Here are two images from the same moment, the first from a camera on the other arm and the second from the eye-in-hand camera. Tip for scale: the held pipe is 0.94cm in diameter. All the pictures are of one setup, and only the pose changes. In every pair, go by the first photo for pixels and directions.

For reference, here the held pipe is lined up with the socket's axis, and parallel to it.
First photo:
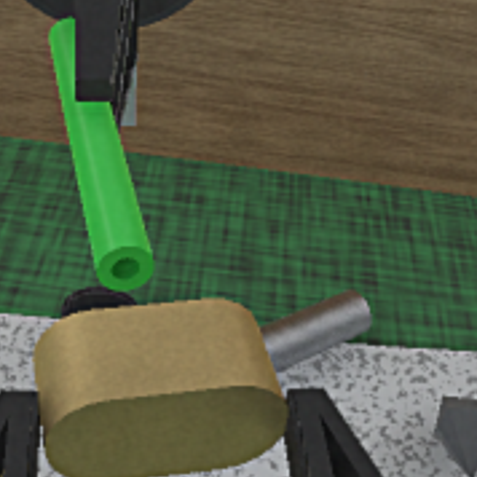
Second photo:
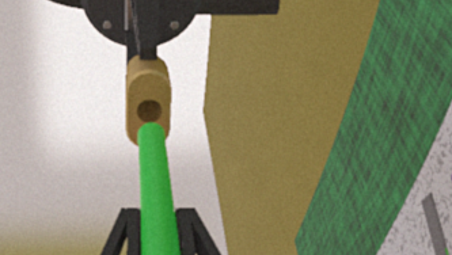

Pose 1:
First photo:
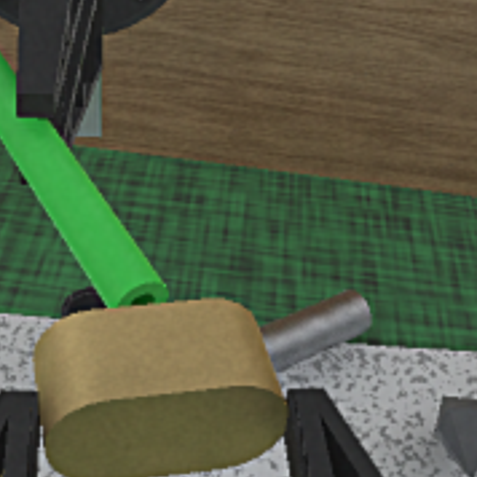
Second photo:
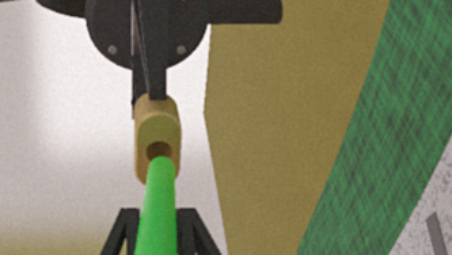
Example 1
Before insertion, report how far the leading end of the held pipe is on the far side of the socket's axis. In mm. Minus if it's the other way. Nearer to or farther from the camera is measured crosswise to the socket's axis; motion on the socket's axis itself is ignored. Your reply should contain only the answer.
0.8
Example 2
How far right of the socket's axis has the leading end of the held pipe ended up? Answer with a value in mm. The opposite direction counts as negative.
1.1
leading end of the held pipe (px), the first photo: [141, 304]
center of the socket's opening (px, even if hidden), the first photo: [144, 345]
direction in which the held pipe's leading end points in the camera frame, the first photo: [0.43, 0.59, -0.68]

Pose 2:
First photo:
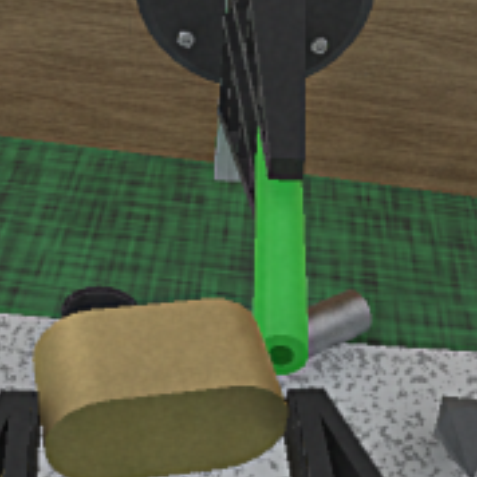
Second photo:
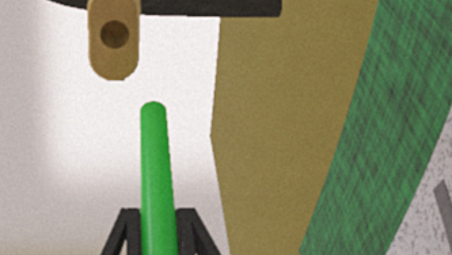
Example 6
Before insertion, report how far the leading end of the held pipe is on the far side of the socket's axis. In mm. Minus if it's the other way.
19.4
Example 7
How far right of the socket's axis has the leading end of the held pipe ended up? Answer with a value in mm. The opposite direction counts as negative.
19.7
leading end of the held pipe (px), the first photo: [280, 355]
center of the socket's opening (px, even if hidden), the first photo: [144, 345]
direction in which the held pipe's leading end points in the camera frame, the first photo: [-0.13, 0.57, -0.81]
